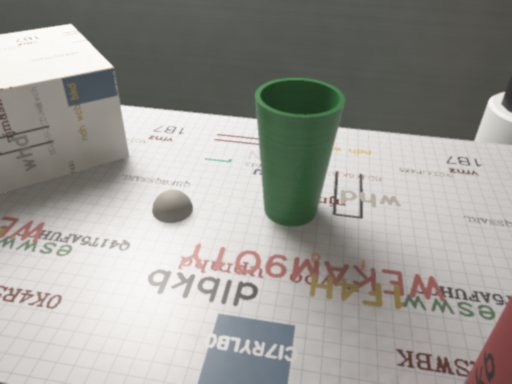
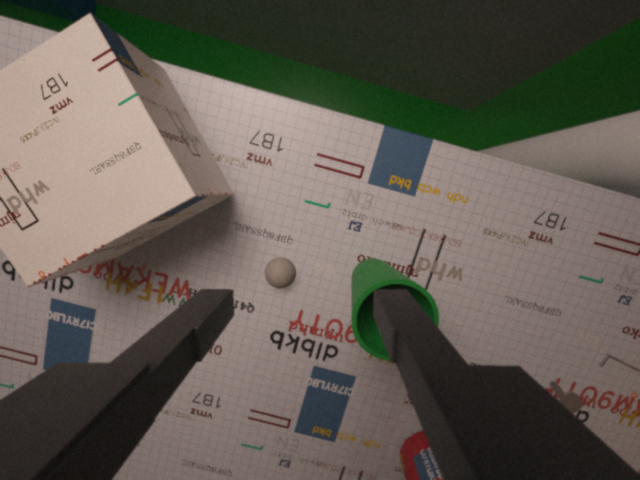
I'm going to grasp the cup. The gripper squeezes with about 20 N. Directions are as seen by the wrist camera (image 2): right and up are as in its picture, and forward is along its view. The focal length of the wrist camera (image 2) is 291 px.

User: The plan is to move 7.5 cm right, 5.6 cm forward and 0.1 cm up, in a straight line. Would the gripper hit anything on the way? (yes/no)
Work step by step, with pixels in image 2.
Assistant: Path of the gripper's tip: [303, 302] to [420, 282]
Height above the table: 16.8 cm to 11.1 cm
Nothing is in the way.
Answer: no

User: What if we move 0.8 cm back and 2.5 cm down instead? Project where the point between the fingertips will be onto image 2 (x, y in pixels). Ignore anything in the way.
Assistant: [302, 363]

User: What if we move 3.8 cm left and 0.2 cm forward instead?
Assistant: [225, 301]

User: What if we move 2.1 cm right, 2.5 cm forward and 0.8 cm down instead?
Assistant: [342, 306]

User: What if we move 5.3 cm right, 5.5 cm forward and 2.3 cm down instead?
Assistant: [388, 318]
